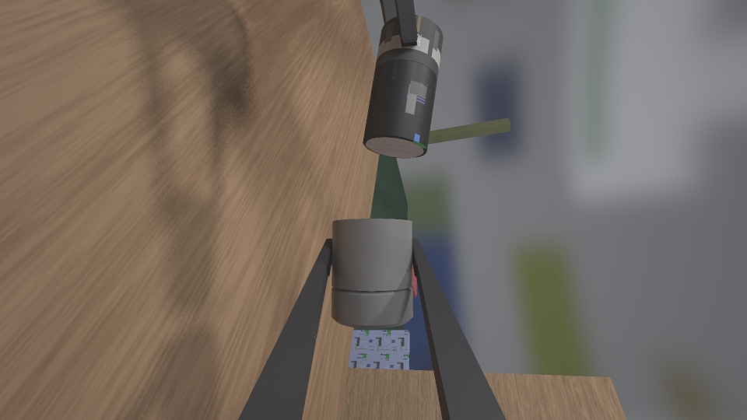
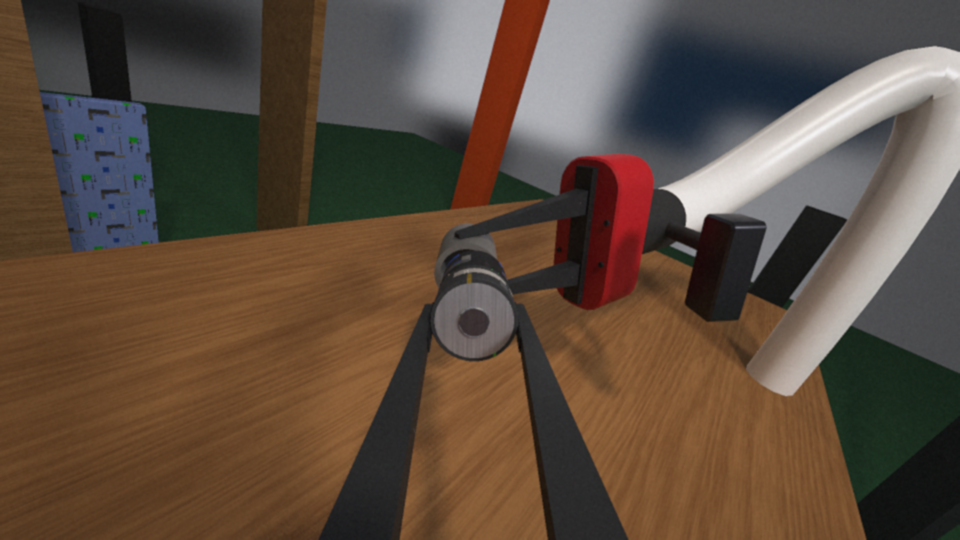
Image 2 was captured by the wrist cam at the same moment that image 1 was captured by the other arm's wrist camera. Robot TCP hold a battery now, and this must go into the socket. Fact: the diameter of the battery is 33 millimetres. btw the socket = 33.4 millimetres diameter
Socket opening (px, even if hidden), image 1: (372, 221)
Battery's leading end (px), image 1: (394, 148)
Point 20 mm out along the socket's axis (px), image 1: (372, 183)
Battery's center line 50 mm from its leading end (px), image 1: (408, 57)
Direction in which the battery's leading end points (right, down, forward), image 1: [-0.16, 0.98, -0.09]
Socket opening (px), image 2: (466, 274)
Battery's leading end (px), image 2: (474, 281)
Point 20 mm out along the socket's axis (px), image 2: (465, 287)
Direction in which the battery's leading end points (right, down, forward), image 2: [-0.01, -0.23, 0.97]
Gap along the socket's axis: 37.2 mm
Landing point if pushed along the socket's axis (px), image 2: (474, 257)
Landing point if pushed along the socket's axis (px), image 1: (394, 221)
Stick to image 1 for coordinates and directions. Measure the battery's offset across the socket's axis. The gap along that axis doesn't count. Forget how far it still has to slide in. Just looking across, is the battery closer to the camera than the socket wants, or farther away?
closer
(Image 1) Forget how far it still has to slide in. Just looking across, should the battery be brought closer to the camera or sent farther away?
farther away
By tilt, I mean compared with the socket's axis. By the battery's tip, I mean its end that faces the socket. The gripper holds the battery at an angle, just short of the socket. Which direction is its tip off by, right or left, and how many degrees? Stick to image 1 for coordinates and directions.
Left, 9 degrees
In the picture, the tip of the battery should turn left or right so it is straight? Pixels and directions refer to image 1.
right
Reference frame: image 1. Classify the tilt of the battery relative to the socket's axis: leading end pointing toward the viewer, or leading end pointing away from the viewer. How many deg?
0°
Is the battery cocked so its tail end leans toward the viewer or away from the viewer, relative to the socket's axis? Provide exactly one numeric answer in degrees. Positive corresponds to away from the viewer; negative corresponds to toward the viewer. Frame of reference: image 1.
0
